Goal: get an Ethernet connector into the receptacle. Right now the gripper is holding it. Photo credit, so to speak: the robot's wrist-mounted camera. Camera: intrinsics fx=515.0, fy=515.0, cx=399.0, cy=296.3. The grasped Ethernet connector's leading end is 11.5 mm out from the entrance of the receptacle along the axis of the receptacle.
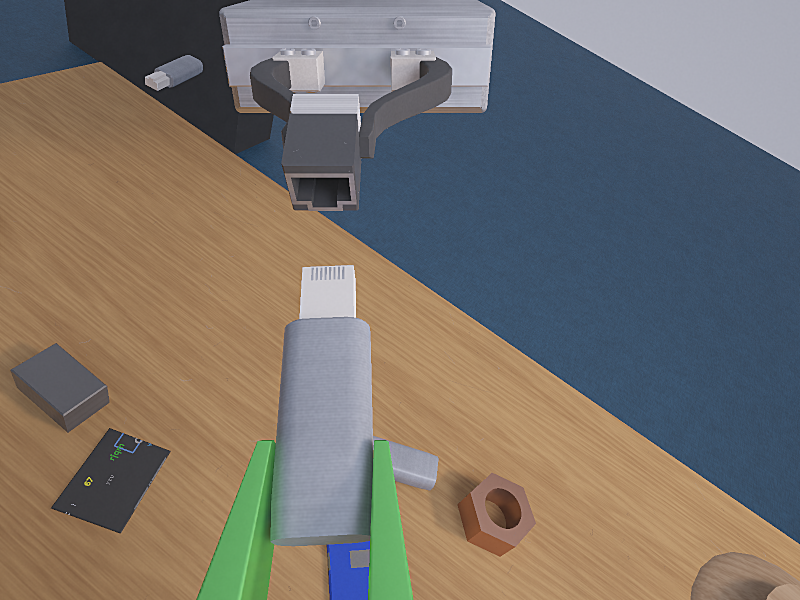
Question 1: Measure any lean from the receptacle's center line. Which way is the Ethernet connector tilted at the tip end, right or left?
Left
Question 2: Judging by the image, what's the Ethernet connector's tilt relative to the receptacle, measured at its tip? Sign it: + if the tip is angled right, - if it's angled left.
-3°
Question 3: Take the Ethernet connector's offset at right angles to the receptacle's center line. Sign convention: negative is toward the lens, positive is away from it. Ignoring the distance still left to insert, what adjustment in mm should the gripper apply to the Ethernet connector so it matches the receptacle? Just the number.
-15.4
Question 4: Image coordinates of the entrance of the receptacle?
(321, 189)
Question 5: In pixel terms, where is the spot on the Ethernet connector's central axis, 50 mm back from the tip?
(323, 499)
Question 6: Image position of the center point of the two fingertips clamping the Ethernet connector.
(327, 452)
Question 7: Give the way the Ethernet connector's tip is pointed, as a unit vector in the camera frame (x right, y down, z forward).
[-0.05, -0.85, 0.53]
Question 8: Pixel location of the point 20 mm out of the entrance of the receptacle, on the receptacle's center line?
(313, 263)
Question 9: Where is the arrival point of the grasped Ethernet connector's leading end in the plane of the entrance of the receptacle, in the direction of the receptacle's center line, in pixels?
(333, 234)
